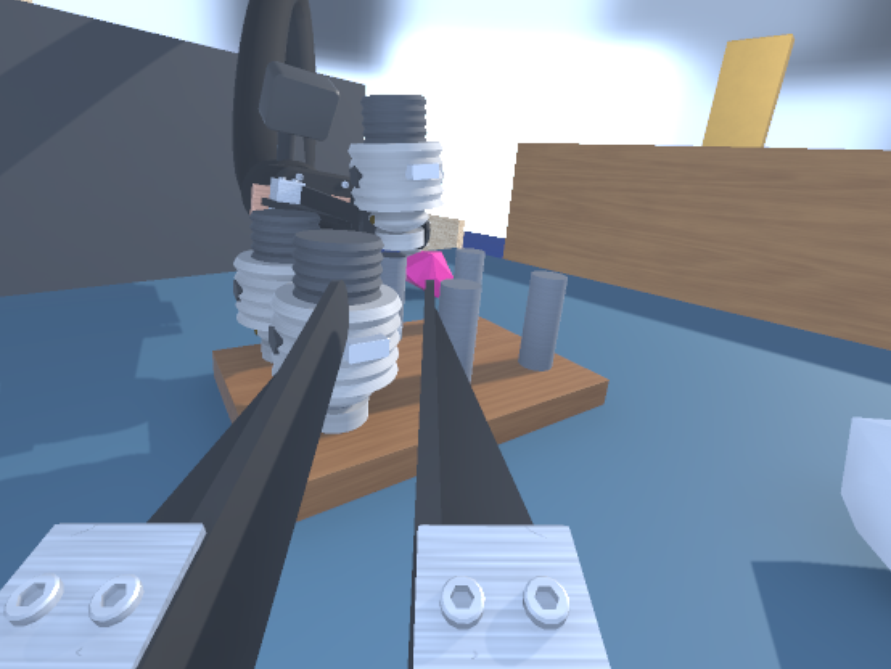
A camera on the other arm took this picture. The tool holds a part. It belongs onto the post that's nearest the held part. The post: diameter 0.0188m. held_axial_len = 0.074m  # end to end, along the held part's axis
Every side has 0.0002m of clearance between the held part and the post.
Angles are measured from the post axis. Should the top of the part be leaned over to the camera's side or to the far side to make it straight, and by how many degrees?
To the far side, 4 degrees.
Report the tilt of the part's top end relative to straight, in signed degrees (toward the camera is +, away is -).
+4°
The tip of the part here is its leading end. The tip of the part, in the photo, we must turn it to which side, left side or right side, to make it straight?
left
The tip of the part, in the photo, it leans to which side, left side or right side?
right
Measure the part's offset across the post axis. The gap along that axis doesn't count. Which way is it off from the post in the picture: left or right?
Right
